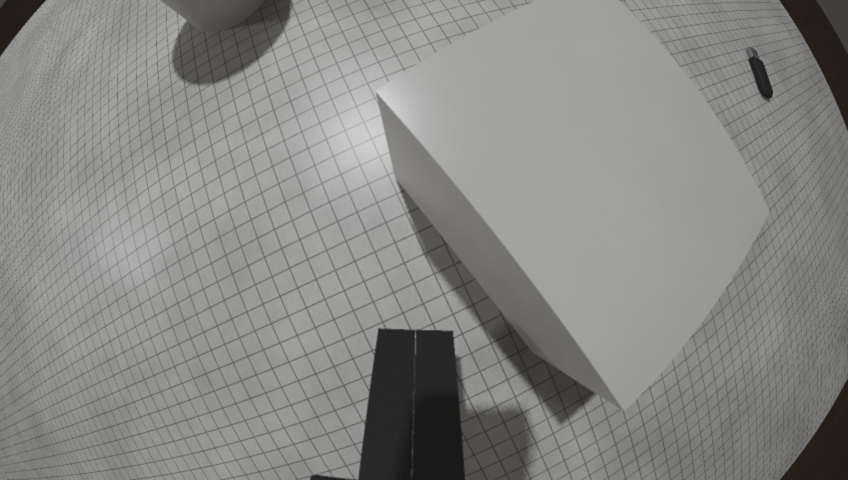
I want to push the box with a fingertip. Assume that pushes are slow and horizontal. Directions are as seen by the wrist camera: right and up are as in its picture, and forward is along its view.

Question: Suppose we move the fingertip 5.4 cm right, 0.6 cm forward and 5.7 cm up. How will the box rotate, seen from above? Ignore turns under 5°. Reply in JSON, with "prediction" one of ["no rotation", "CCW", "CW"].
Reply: {"prediction": "no rotation"}
